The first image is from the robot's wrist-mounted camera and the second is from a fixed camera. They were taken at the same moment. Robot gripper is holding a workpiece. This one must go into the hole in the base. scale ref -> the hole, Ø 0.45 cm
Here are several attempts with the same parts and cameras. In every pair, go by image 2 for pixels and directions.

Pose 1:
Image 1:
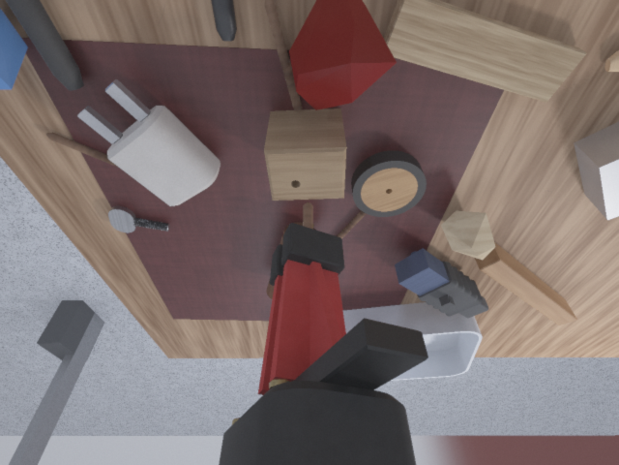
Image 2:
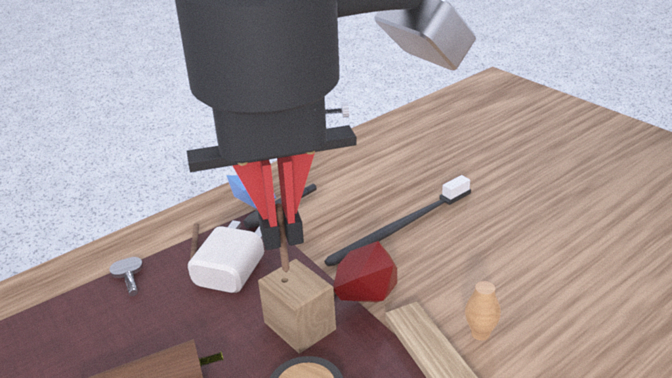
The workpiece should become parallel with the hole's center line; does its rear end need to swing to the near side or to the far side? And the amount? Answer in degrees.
0.0 degrees
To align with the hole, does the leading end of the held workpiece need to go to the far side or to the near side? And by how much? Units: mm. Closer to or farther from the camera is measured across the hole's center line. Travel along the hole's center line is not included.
Far side, 5.9 mm
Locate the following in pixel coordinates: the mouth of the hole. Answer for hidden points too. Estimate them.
(284, 280)
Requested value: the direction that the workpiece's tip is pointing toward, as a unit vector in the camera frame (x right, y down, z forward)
[0.05, 0.83, 0.56]

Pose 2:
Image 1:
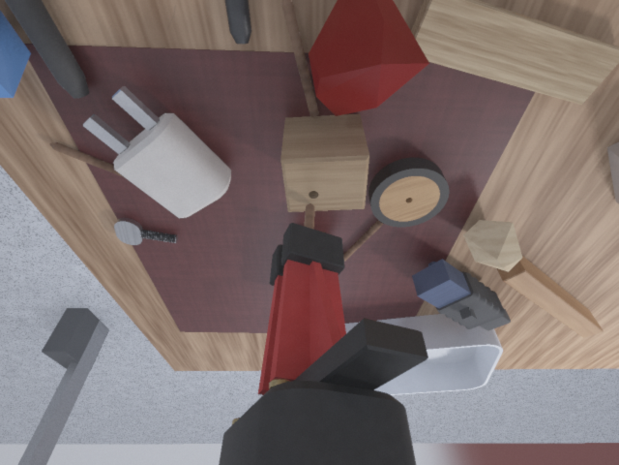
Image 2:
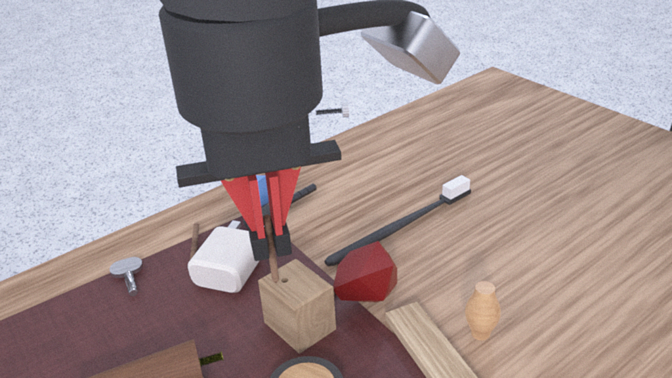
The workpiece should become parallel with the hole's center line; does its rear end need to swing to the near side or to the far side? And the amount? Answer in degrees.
Near side, 2.3 degrees
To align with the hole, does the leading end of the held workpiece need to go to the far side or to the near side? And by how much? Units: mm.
Far side, 1.3 mm
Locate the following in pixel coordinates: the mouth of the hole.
(284, 280)
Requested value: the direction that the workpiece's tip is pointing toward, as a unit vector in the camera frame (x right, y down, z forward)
[0.07, 0.85, 0.52]

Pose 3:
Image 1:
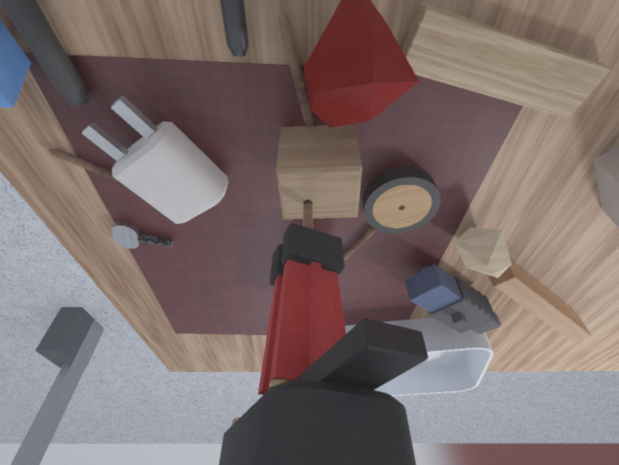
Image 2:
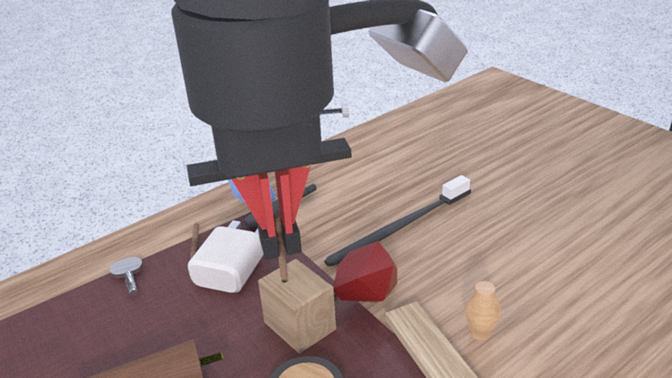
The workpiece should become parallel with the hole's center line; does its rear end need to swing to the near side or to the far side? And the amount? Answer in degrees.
0.0 degrees
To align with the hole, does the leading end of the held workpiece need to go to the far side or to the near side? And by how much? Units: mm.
0.0 mm
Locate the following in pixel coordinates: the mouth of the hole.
(284, 280)
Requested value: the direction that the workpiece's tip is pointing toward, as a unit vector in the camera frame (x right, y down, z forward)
[0.05, 0.83, 0.56]

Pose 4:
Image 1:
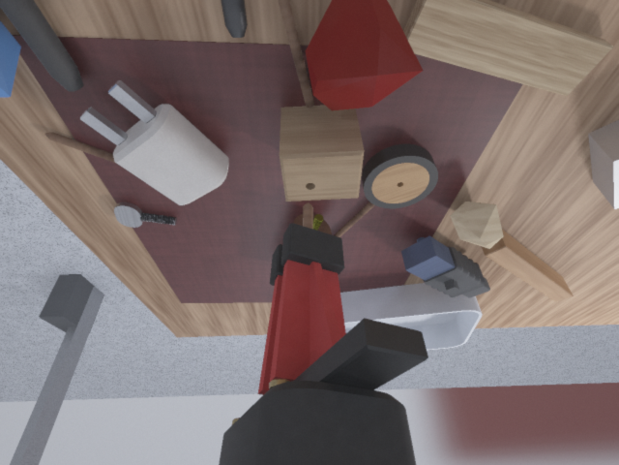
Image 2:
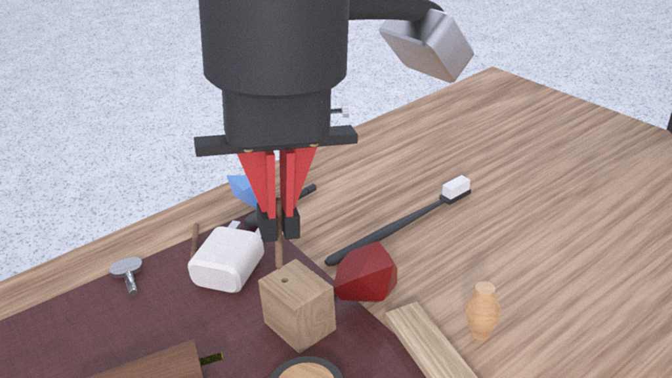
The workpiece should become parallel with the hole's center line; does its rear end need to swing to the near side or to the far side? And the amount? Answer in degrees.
Near side, 4.9 degrees
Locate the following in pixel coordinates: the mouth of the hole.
(284, 280)
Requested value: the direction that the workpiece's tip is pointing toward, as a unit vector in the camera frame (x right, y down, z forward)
[-0.03, 0.88, 0.47]

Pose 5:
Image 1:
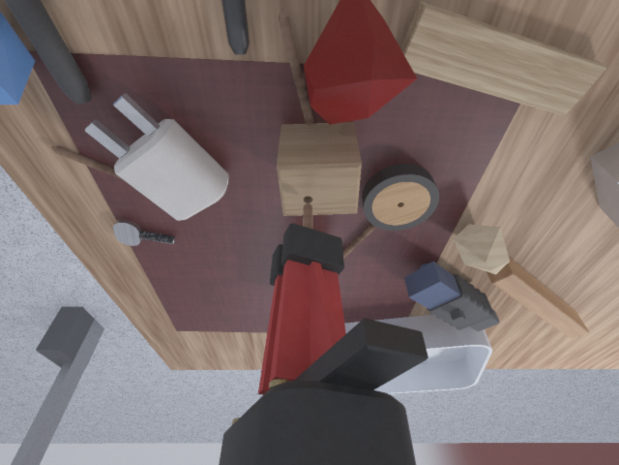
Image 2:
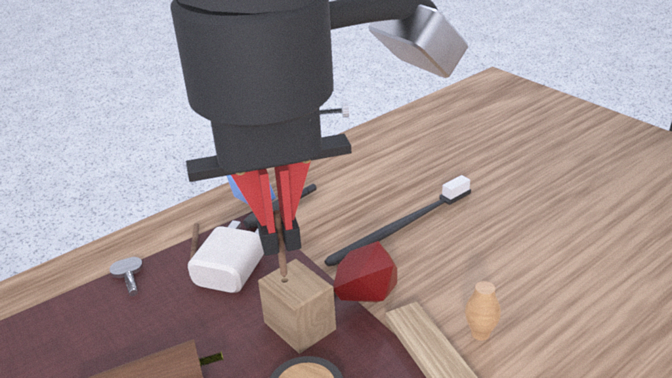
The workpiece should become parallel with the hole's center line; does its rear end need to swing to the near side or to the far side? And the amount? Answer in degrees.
0.0 degrees
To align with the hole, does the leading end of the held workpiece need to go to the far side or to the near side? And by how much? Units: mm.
0.0 mm
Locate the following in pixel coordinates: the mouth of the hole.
(284, 280)
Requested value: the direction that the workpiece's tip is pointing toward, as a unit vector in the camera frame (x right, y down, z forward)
[0.05, 0.83, 0.56]
